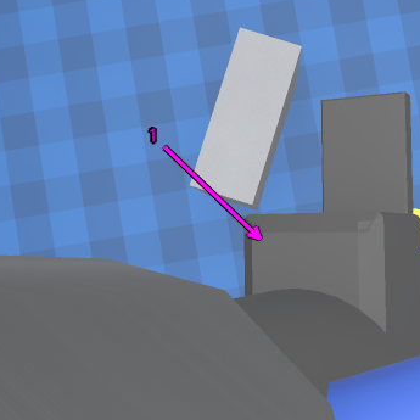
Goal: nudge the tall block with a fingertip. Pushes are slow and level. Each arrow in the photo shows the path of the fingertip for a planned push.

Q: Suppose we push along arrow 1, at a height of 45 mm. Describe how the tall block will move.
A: It slides, and turns counterclockwise by about 35° (seen from above).
